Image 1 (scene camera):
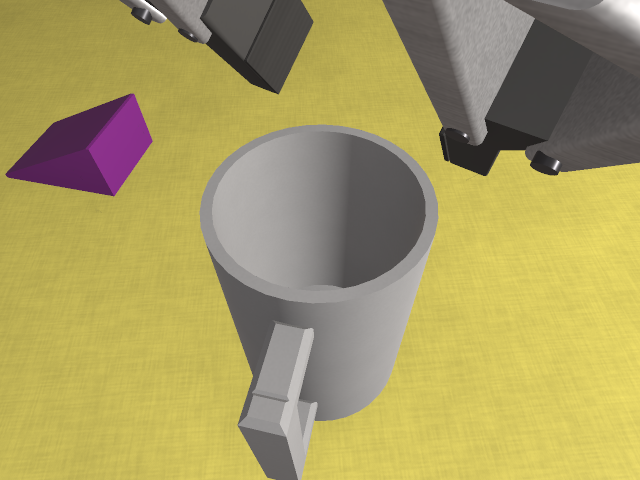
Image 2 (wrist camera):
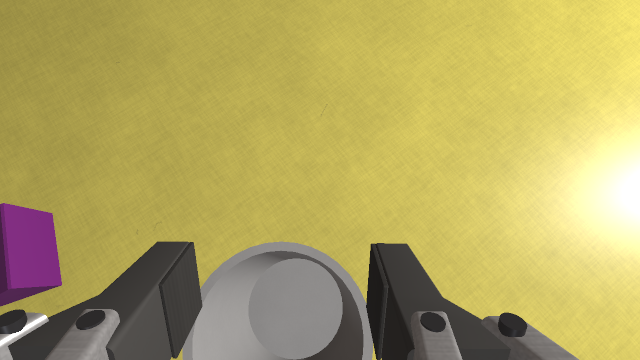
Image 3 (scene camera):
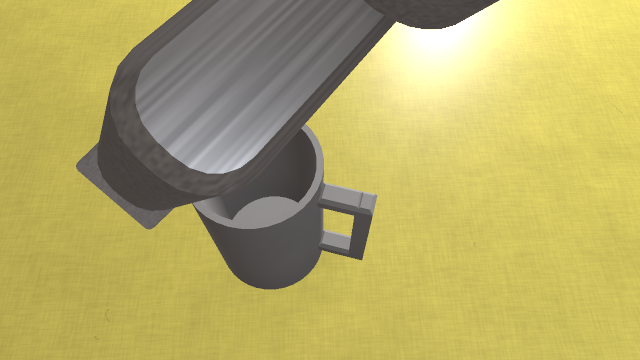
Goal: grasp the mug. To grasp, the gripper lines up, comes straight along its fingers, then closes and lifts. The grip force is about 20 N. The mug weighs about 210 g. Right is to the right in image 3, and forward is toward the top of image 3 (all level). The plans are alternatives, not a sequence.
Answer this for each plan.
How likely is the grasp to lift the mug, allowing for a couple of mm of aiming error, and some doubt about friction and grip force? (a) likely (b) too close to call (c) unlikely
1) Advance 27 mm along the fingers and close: c
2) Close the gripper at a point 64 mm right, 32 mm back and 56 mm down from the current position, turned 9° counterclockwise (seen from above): a
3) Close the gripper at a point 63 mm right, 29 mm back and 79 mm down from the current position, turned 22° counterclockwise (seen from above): a
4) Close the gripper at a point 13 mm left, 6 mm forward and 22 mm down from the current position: c
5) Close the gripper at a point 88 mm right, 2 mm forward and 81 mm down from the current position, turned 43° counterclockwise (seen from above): c
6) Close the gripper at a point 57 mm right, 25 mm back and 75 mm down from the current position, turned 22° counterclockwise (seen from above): a
